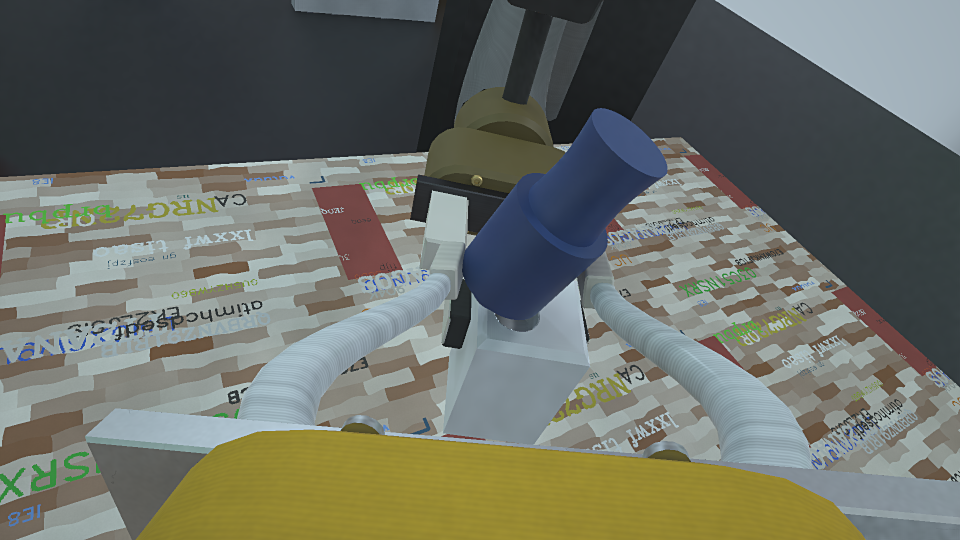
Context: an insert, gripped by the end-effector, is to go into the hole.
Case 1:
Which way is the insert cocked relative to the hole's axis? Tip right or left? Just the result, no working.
left

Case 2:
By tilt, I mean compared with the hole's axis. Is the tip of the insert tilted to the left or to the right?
The tip is tilted to the left.

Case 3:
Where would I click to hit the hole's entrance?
(516, 312)

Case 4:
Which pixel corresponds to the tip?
(489, 294)

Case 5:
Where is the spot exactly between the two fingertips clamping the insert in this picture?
(521, 259)

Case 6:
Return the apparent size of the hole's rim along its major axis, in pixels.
46 px

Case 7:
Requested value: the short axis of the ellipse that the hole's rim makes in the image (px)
34 px

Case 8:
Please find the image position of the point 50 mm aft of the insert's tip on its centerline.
(599, 174)

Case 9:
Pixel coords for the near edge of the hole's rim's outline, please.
(510, 328)

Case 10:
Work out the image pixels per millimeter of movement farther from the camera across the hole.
2.5

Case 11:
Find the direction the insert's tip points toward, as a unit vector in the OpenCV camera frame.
[-0.49, 0.57, 0.66]

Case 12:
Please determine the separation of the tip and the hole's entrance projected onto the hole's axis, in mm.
4.2 mm

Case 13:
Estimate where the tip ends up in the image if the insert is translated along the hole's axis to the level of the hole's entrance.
(485, 303)

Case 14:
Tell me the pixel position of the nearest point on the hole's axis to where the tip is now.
(520, 303)

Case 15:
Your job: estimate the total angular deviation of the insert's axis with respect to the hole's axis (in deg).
16°
